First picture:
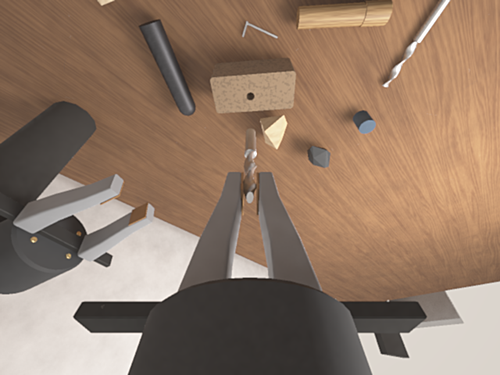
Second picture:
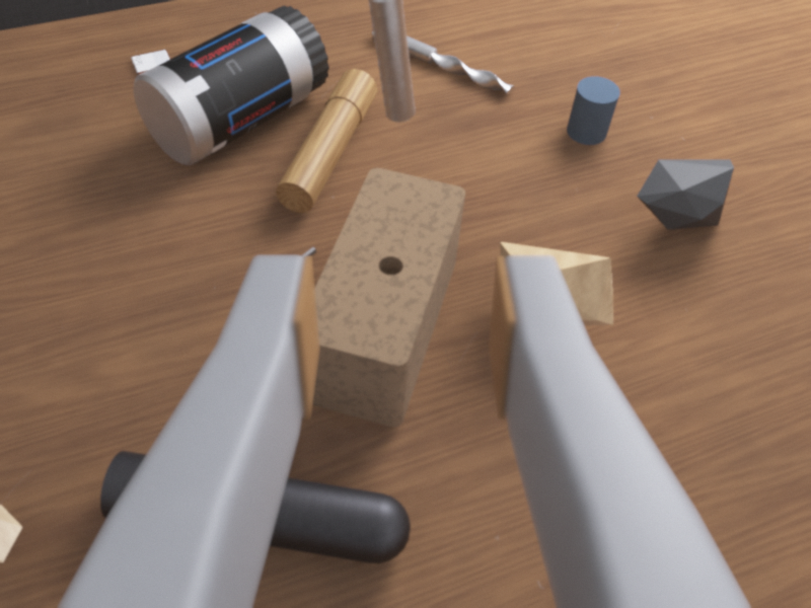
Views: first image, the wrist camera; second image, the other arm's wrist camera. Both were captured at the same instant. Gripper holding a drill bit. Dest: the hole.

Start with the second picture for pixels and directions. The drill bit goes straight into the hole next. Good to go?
Not yet. Swing the drill bit's rear end 9° right and 3° to the near side, pivoting on its leading end. Shift the drill bit 1.2 mm left. Then push it straight in.

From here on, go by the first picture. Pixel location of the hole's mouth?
x=250, y=96

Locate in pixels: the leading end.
x=250, y=132

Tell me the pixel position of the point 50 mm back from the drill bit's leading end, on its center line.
x=250, y=158

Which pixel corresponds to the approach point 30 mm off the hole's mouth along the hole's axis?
x=250, y=108

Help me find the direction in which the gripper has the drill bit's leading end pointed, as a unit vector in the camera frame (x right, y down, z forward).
[0.01, -0.63, 0.78]

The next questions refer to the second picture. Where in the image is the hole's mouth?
x=390, y=265

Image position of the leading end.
x=400, y=115

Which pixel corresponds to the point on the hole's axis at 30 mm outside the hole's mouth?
x=393, y=215

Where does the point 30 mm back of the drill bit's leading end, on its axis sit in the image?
x=390, y=34

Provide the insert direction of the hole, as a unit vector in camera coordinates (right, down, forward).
[-0.04, 0.60, 0.80]

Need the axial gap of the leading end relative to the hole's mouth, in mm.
78.5 mm

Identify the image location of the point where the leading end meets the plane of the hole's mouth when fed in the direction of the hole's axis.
x=393, y=266

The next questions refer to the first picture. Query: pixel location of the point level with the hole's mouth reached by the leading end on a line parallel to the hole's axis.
x=250, y=97
